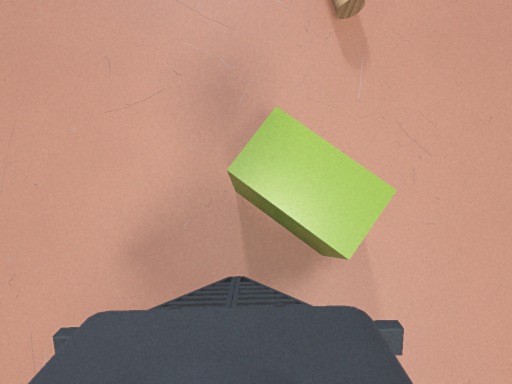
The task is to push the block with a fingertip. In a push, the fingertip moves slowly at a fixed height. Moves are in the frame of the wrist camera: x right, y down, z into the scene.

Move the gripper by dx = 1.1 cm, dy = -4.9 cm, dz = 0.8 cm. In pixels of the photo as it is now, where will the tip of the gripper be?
[260, 176]

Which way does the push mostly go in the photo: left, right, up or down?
up

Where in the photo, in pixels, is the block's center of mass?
[302, 190]

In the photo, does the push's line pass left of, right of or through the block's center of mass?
Left of it

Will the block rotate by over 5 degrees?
Yes.

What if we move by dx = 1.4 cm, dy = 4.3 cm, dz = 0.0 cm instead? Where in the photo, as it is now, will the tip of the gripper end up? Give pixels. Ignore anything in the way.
[266, 373]

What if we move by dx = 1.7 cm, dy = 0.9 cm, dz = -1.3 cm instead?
[274, 309]

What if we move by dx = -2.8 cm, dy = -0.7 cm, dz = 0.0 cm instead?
[177, 265]

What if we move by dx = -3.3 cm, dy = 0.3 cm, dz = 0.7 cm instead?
[170, 283]

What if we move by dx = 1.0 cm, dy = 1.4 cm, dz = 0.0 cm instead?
[256, 311]
